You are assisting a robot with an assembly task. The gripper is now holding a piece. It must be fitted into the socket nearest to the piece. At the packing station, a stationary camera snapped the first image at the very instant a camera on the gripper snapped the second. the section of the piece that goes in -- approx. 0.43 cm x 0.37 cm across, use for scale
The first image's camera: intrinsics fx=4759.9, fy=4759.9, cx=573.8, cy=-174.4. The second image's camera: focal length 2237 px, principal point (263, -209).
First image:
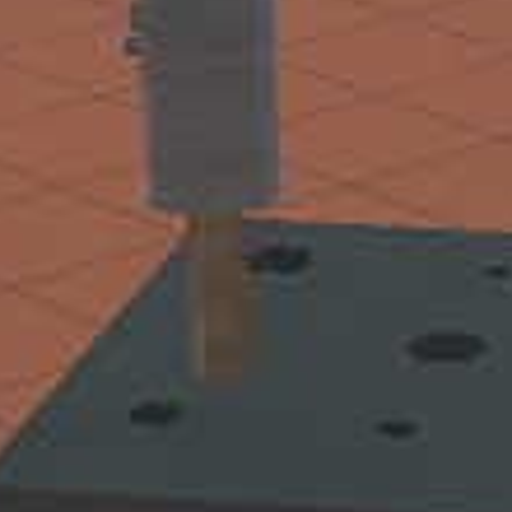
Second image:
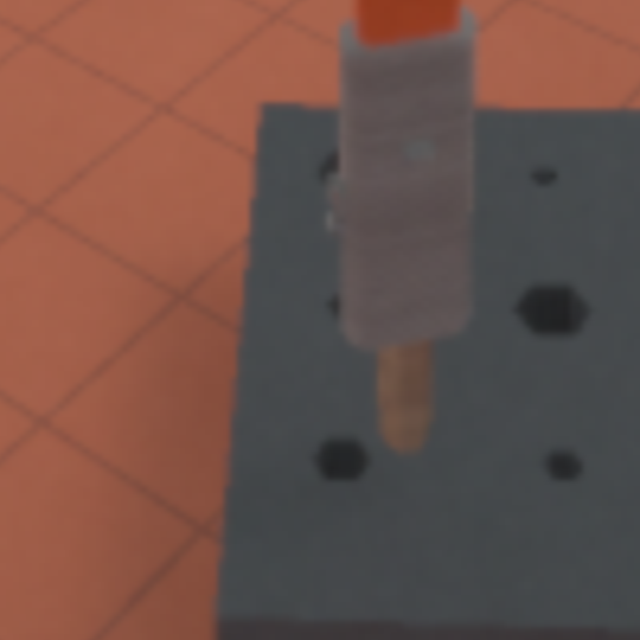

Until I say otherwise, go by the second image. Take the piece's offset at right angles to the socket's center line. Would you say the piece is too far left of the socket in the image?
No
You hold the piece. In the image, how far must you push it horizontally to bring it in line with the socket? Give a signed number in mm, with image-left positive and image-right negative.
+5.2 mm
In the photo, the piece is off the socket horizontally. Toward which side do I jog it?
The left side
